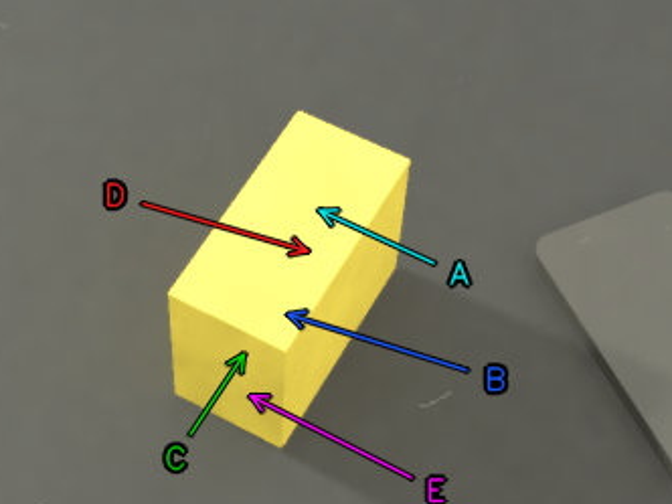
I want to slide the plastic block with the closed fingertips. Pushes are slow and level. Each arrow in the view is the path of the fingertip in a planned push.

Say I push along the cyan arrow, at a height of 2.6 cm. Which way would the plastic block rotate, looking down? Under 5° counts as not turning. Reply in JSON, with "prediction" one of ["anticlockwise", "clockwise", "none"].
{"prediction": "anticlockwise"}

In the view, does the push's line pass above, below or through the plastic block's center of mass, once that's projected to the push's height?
Above it

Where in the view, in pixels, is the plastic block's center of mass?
(290, 279)

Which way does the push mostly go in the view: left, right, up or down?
left

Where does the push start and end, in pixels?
From (434, 263) to (320, 210)
